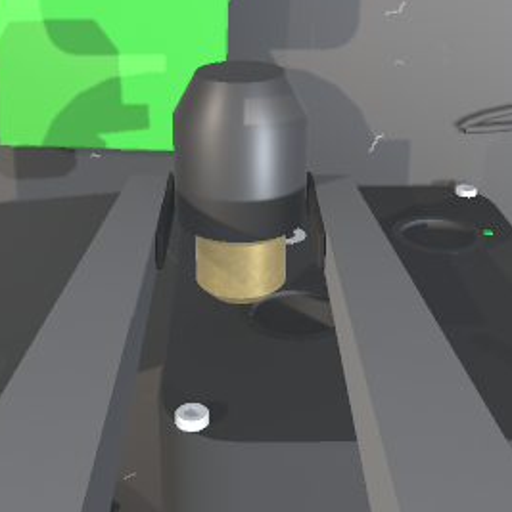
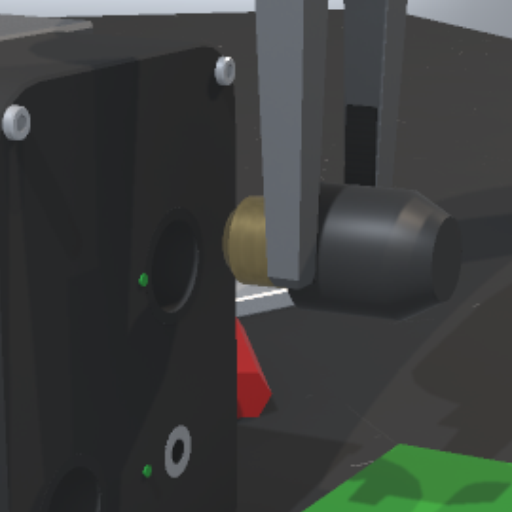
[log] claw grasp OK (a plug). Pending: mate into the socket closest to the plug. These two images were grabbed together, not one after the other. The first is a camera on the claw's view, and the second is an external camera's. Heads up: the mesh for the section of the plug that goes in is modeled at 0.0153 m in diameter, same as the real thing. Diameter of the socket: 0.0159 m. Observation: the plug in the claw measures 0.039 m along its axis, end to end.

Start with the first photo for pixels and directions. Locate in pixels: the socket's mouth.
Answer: [296, 312]
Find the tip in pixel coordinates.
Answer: [241, 288]
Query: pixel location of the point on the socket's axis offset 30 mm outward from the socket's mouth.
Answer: [299, 153]
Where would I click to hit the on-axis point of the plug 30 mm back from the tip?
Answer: [240, 123]
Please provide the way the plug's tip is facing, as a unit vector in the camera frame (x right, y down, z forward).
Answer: [0.01, 0.95, 0.31]
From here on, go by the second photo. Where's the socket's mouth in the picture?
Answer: [175, 266]
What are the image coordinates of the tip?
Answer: [237, 239]
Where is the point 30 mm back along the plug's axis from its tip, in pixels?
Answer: [398, 254]
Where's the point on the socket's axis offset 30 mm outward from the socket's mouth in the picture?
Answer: [336, 286]
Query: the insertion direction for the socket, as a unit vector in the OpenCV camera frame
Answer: [-0.93, -0.13, 0.33]
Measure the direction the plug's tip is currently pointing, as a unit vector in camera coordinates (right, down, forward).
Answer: [-0.94, -0.11, 0.34]
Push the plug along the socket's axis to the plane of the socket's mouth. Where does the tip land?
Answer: [203, 235]
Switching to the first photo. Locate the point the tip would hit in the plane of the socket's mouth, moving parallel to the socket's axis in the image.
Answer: [241, 322]
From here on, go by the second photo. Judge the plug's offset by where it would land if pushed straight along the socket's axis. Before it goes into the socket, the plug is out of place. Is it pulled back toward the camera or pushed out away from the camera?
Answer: Pushed out
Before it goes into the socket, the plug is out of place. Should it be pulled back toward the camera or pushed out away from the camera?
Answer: Pulled back
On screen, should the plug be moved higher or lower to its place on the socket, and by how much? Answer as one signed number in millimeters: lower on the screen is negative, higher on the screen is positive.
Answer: -5.9 mm
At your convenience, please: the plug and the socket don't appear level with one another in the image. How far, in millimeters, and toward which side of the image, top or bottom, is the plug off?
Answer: Toward the top, 5.9 mm
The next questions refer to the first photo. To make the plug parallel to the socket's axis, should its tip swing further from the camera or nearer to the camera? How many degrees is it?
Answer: nearer, 1°
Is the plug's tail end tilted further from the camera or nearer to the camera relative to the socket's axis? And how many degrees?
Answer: nearer, 1°
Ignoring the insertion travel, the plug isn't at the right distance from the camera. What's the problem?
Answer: It's too close to the camera.
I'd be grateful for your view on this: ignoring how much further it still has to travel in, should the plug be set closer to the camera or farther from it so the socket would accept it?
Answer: farther
